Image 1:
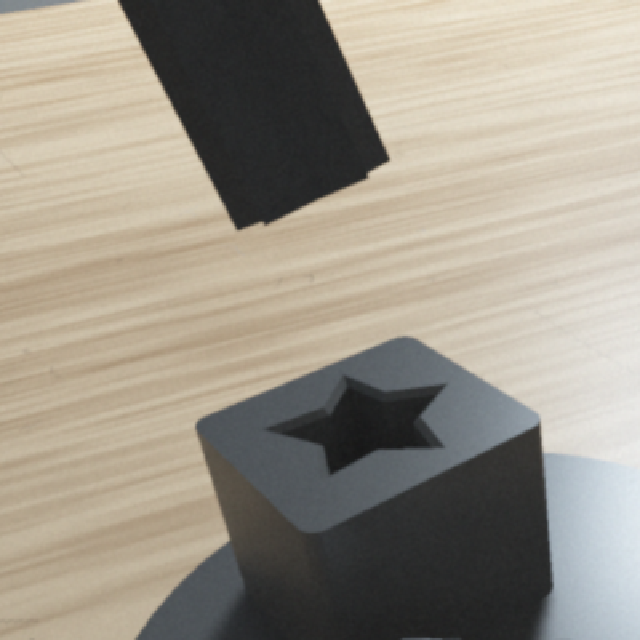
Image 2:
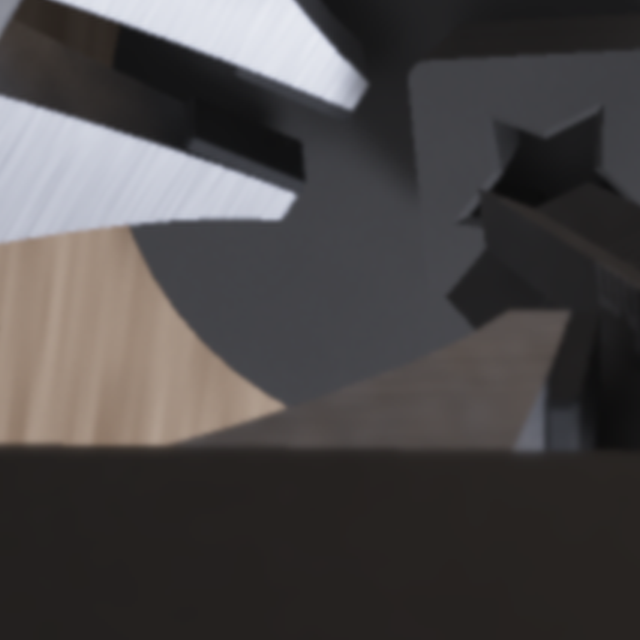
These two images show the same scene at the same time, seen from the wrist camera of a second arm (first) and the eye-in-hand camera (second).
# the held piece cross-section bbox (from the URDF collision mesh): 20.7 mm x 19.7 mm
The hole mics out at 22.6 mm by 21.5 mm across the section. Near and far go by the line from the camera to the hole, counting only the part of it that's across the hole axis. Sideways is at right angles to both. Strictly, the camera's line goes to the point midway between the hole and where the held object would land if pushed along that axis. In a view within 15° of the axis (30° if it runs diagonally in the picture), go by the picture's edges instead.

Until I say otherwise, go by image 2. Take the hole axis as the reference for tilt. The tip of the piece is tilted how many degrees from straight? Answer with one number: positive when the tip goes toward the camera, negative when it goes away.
-16°
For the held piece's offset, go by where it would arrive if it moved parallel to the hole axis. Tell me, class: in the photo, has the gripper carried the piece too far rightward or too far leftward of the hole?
It has carried it too far rightward.
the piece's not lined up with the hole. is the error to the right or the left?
to the right
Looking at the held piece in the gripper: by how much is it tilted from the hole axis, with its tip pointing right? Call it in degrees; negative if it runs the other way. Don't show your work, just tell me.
-14
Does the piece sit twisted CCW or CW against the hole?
It sits twisted 4° CW.
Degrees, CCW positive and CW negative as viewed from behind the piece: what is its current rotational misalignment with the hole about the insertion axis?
-4°
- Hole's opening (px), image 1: (364, 421)
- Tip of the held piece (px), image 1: (315, 197)
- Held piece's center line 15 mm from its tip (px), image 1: (254, 72)
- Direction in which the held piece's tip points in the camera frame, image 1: [0.39, 0.84, 0.37]
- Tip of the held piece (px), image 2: (535, 261)
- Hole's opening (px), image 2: (548, 187)
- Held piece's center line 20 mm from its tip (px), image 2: (576, 291)
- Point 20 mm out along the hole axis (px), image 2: (528, 232)
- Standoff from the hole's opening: 30.5 mm
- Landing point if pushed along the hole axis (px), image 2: (565, 189)
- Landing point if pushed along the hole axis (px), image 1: (358, 413)
